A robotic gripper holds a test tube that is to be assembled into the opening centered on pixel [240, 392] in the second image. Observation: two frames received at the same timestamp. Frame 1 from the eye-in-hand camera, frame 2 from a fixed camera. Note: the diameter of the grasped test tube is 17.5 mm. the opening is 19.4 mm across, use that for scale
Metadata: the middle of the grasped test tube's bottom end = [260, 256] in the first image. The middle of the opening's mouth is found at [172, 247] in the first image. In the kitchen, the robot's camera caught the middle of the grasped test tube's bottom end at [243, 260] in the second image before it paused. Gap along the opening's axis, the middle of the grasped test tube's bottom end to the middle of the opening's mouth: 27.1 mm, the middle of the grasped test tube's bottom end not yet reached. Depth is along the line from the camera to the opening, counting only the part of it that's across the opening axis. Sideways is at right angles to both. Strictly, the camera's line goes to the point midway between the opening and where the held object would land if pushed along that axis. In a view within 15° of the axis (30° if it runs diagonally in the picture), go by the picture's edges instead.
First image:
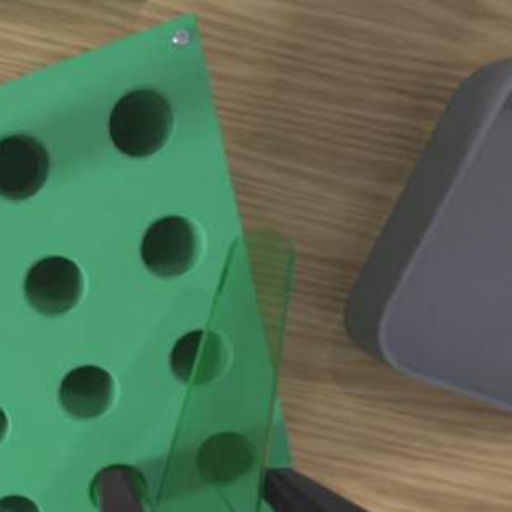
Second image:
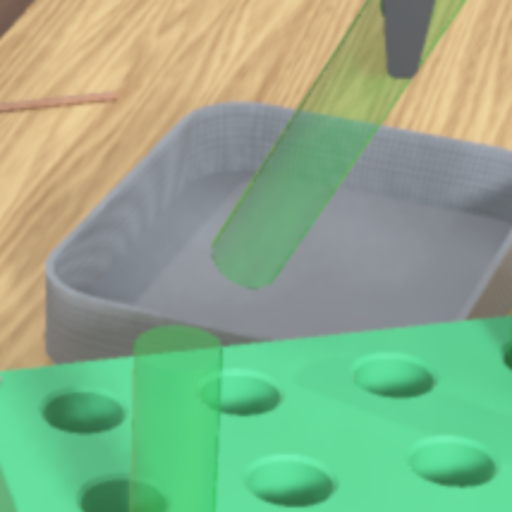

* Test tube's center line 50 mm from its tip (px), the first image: [237, 361]
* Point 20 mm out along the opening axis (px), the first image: [191, 256]
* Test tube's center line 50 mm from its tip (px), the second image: [324, 138]
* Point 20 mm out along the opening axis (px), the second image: [243, 320]
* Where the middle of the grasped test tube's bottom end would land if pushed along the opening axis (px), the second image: [239, 356]
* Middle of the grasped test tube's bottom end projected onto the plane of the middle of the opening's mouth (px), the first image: [226, 244]

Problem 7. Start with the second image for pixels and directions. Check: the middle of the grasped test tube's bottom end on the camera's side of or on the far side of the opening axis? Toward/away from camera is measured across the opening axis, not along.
Far side

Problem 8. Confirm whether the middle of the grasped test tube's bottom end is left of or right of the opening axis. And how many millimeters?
Left, 0.7 mm

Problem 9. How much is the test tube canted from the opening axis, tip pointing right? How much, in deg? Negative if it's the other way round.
-20

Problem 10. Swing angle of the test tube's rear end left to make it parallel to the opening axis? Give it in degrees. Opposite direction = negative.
20

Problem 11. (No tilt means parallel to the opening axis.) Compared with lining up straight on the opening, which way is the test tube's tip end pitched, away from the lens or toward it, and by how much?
Away from the lens, 25°

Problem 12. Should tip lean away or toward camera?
toward

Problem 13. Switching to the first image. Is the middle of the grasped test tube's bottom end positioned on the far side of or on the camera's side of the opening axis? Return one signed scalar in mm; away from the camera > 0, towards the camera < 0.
15.3

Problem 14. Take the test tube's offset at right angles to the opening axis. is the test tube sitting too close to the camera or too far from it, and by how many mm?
too far from the camera, 15.3 mm
